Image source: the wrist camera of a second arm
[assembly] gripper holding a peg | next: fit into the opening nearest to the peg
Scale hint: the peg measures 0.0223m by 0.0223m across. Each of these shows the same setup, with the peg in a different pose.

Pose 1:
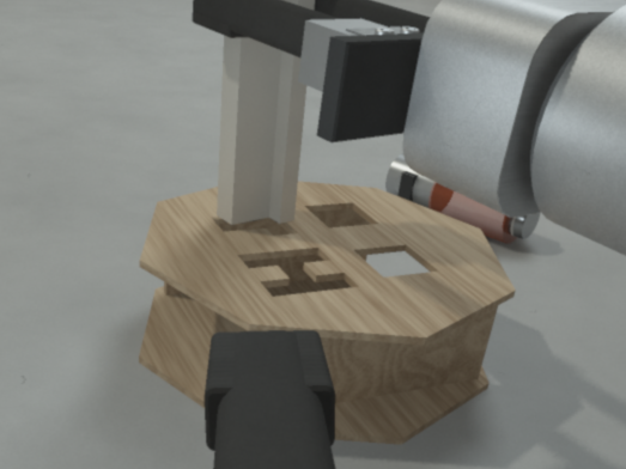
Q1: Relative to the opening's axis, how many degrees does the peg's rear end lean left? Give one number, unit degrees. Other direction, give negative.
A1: 1
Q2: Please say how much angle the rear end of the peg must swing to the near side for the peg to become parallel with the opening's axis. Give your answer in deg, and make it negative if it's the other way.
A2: 0
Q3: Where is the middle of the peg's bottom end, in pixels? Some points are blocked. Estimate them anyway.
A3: (250, 216)
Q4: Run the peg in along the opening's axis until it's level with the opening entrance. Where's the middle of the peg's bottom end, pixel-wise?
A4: (250, 219)
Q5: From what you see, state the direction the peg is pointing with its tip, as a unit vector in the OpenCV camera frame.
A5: [-0.07, 0.85, 0.52]

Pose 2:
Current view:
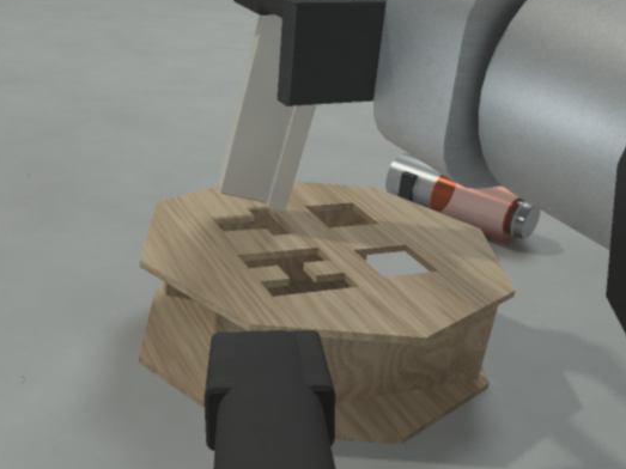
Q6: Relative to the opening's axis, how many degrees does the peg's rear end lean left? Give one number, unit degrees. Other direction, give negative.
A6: -10
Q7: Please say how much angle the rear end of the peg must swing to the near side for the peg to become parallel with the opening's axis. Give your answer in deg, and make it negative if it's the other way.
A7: 4
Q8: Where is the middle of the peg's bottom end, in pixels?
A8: (249, 196)
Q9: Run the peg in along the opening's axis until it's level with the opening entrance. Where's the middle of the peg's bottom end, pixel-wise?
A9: (247, 218)
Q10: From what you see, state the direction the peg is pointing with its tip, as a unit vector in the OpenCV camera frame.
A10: [-0.26, 0.85, 0.46]

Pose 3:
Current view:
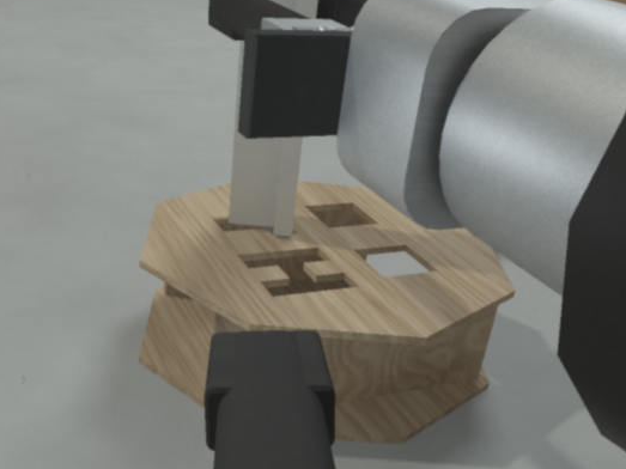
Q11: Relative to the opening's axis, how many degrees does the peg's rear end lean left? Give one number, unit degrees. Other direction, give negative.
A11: 0
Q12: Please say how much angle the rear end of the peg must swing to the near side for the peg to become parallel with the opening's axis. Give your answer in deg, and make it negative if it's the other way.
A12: 0
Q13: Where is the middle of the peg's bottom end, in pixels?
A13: (260, 222)
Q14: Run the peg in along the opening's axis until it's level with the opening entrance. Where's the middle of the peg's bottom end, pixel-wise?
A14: (260, 223)
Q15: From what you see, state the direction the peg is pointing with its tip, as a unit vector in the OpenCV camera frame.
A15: [-0.08, 0.84, 0.54]

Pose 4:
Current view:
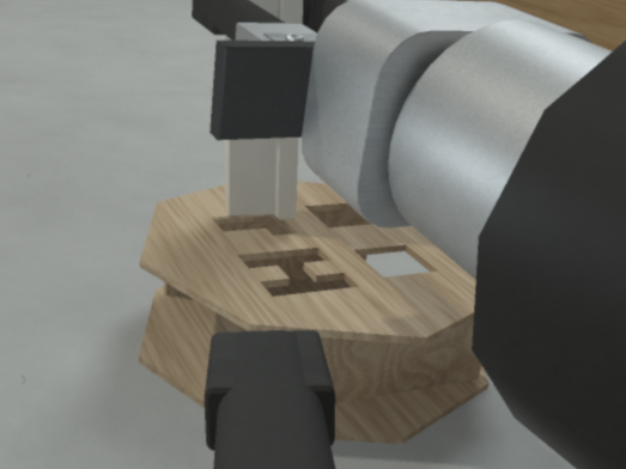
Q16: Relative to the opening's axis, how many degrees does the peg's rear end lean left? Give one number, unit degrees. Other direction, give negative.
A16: 4
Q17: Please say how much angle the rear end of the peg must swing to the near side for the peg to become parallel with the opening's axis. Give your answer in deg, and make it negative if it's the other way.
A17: 9
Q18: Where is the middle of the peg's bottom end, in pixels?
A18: (258, 213)
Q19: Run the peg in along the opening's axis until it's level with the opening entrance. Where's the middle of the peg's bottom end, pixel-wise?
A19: (257, 220)
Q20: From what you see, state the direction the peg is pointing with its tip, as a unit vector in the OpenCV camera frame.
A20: [-0.02, 0.92, 0.39]

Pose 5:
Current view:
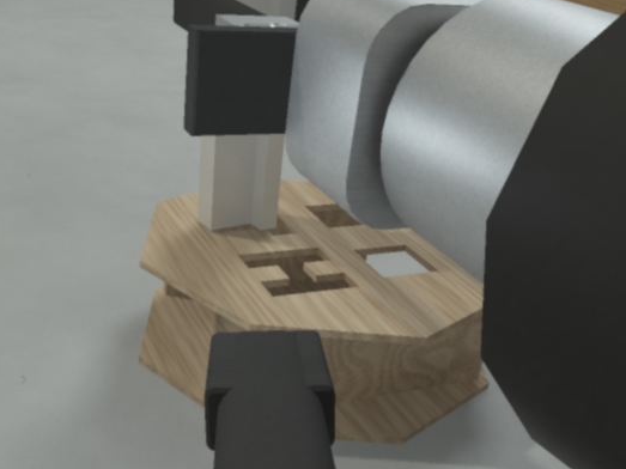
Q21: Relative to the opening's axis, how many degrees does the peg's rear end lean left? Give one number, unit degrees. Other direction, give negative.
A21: 1
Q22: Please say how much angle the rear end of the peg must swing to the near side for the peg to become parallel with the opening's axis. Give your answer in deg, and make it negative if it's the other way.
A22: 0
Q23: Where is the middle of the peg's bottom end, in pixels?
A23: (232, 222)
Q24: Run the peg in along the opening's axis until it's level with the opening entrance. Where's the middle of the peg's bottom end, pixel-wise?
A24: (232, 223)
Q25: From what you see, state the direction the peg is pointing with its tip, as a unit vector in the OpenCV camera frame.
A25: [-0.08, 0.84, 0.53]
